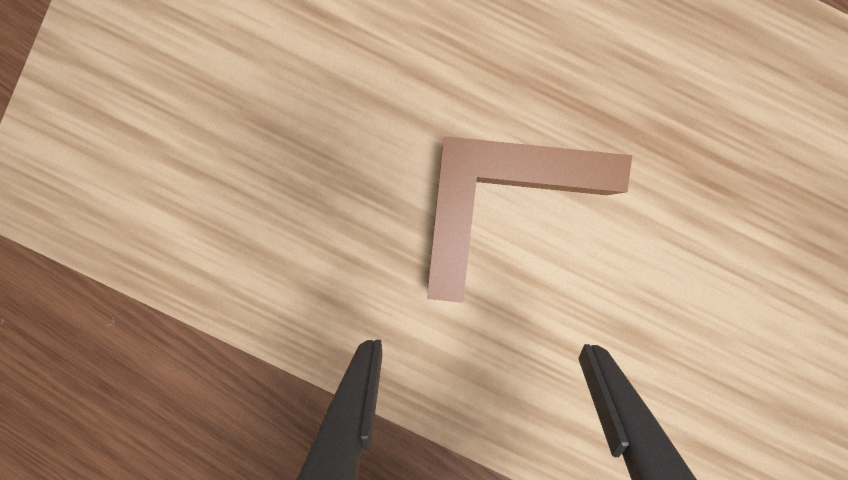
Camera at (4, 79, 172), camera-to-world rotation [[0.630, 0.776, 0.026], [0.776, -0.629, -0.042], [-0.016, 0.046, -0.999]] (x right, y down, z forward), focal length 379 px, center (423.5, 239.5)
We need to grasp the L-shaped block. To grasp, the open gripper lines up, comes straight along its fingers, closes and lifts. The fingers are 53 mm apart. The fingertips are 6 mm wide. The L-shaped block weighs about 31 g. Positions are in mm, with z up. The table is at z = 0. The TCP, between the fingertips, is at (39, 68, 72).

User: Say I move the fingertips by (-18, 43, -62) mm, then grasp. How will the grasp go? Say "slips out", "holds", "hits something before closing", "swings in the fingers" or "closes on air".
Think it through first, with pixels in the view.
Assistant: Open fingertips: (452, 203) and (577, 205)
Their height above the table: 10 mm
Way in: a finger hits the L-shaped block at (451, 223).
Answer: hits something before closing
